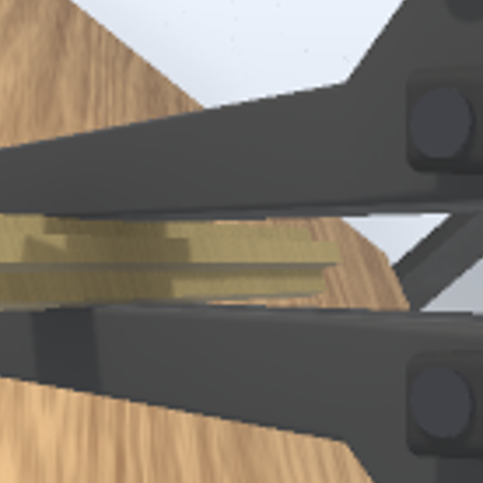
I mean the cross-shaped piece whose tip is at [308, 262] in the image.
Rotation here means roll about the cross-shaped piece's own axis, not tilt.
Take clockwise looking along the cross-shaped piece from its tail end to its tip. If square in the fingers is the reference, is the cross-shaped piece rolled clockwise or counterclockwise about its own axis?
counterclockwise

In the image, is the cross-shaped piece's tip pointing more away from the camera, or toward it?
away
